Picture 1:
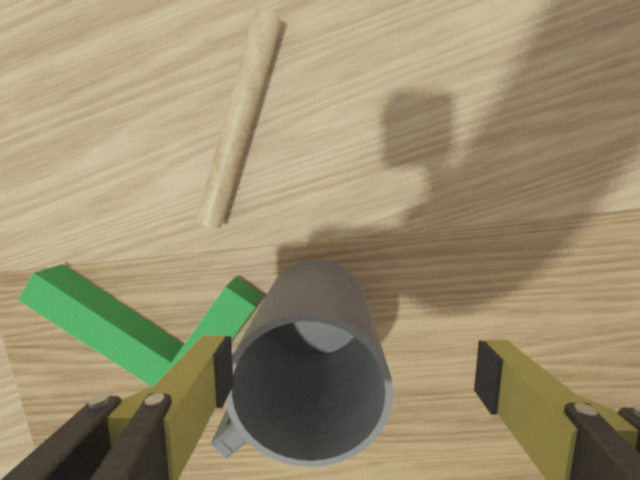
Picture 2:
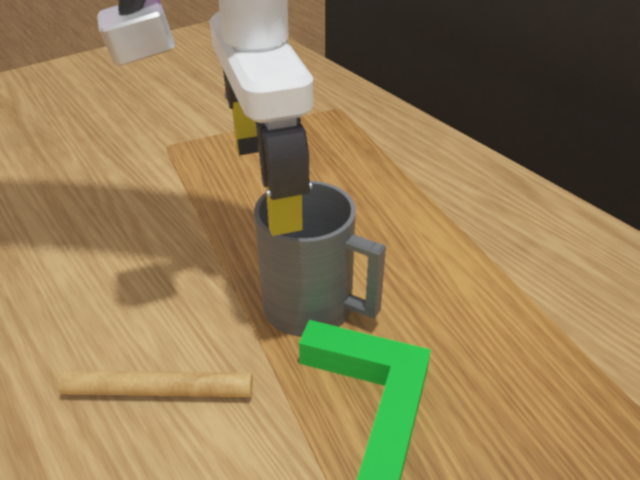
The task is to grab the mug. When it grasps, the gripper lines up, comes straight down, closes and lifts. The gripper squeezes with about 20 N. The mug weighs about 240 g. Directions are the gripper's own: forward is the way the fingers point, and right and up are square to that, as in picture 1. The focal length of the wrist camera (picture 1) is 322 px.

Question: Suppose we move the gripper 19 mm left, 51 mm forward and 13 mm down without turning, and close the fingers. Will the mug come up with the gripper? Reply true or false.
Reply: true

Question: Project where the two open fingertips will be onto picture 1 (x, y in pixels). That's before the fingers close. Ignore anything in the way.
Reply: [227, 332] and [398, 335]

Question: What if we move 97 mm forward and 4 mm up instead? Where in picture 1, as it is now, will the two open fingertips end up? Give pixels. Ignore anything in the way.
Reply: [273, 279] and [413, 281]

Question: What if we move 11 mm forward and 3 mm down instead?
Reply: [240, 353] and [463, 357]

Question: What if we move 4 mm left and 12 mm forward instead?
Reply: [232, 345] and [453, 349]

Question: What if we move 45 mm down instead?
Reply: [237, 456] and [466, 463]

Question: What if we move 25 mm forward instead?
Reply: [248, 332] and [451, 335]

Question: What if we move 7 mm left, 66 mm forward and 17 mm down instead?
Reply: [254, 327] and [412, 329]

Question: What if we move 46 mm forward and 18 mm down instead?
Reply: [258, 346] and [435, 349]
